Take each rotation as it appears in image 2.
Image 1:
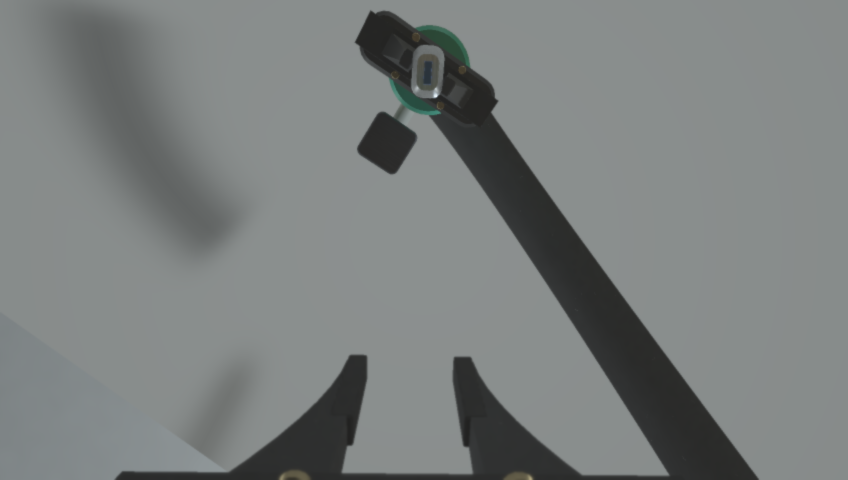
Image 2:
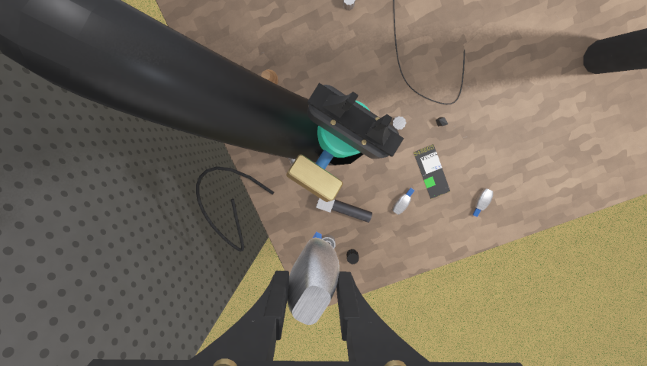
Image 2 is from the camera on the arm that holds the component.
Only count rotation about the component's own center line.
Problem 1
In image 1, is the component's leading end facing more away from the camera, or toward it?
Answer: Toward

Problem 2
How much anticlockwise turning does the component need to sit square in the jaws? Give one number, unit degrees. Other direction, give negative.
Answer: 29

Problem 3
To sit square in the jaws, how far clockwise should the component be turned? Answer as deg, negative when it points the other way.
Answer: -29
